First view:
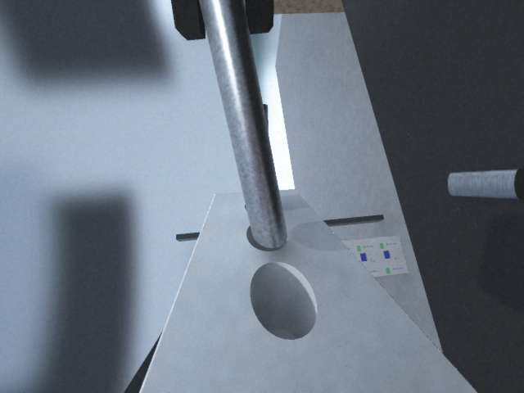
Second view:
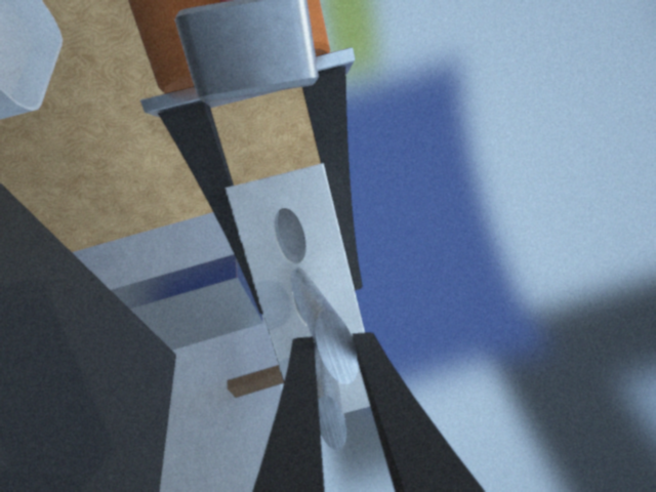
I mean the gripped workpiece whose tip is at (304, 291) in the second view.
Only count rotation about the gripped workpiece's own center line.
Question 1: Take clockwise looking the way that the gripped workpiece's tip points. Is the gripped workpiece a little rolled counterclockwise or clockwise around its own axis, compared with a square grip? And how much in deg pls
counterclockwise, 16°

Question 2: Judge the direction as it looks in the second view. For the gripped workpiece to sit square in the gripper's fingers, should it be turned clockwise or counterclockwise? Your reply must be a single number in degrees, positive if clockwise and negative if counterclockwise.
16

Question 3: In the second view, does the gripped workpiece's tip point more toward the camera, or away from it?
away
